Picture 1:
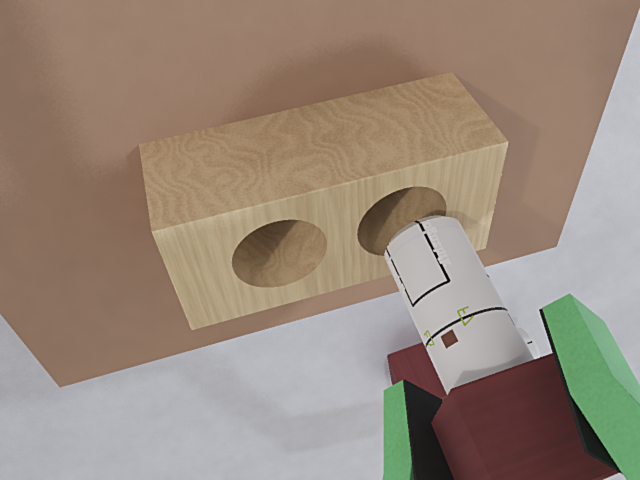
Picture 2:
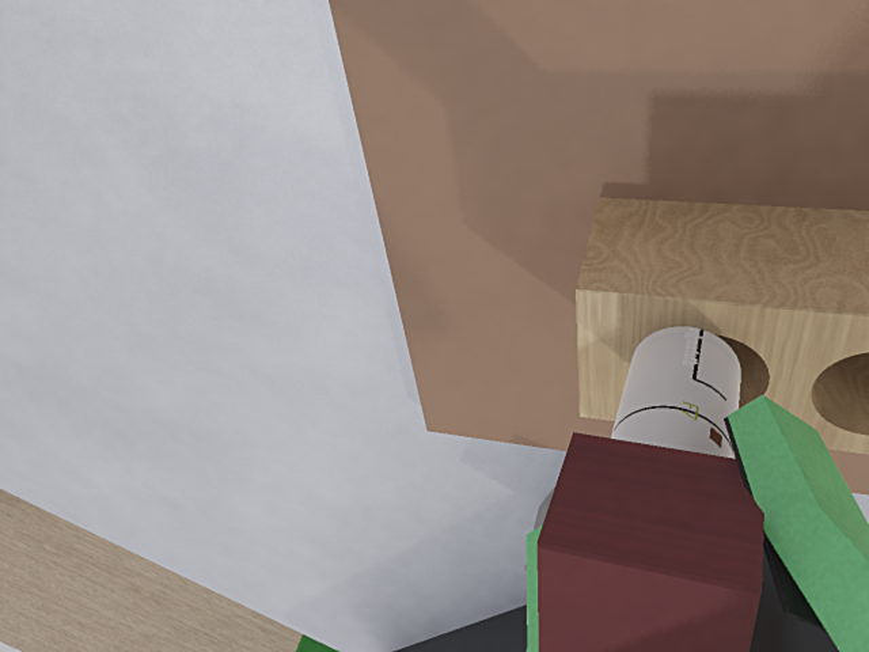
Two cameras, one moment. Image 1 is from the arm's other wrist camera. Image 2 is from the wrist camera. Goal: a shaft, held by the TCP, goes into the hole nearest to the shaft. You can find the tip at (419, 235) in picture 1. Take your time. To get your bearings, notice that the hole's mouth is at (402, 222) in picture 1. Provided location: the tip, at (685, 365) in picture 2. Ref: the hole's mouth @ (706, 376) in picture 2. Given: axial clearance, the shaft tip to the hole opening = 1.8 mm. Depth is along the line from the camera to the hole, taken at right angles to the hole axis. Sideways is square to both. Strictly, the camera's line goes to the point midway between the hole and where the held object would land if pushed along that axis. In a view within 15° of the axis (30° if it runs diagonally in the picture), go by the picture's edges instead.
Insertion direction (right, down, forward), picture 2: [0.28, -0.68, 0.67]
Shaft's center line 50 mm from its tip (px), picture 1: (513, 423)
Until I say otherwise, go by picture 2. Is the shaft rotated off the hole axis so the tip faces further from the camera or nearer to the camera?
Further
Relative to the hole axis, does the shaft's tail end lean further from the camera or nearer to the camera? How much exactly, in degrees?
Nearer, 11°
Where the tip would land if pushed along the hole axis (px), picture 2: (686, 359)
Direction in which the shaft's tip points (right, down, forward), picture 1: [-0.32, -0.81, 0.49]
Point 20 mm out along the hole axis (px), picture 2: (699, 454)
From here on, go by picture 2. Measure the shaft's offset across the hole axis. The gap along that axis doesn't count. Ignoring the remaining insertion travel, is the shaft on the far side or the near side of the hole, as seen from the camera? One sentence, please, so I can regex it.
It is on the near side.
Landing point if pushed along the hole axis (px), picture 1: (416, 230)
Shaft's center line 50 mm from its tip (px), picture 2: (653, 551)
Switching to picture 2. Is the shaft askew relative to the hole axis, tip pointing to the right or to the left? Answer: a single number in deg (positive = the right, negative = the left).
2
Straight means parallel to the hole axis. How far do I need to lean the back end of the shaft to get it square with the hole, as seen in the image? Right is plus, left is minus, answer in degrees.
2°
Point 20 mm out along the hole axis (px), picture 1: (434, 282)
